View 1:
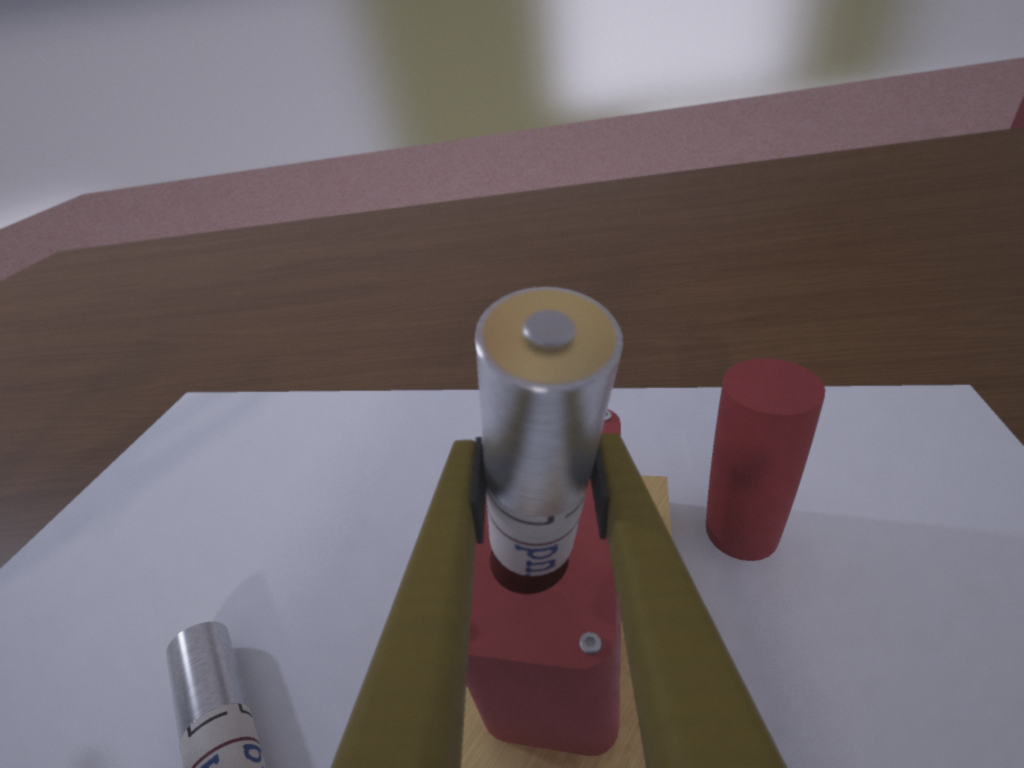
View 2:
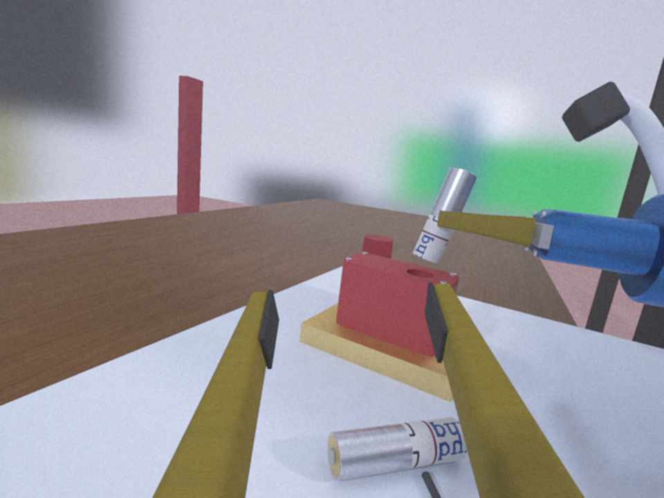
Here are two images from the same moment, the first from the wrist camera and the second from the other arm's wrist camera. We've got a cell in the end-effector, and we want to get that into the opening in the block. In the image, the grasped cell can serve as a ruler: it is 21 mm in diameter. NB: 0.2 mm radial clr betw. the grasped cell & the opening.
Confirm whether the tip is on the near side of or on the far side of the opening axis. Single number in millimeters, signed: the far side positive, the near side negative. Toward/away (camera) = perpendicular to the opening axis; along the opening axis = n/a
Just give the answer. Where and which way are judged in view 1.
-1.9
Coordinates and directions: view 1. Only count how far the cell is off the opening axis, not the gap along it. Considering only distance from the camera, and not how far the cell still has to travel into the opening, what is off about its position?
It is too close to the camera
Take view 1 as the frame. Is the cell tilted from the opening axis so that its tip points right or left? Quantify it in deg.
left, 6°
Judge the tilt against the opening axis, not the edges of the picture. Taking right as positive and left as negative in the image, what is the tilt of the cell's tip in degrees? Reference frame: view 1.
-6°
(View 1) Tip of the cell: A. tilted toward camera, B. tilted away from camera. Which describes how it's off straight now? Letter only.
B
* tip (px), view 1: (531, 534)
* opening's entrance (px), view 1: (529, 556)
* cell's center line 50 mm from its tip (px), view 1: (541, 415)
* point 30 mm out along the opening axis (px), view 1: (513, 480)
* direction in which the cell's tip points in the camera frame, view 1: [-0.01, 0.64, 0.77]
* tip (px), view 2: (425, 258)
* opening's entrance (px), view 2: (420, 273)
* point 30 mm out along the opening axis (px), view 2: (426, 235)
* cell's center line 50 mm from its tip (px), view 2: (452, 197)
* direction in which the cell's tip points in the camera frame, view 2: [-0.37, 0.92, 0.16]
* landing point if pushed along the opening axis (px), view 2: (422, 273)
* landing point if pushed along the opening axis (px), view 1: (537, 561)
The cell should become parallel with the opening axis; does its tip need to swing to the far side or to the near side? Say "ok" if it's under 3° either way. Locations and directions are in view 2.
far side
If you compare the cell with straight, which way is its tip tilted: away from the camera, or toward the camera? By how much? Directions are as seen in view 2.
Toward the camera, 8 degrees
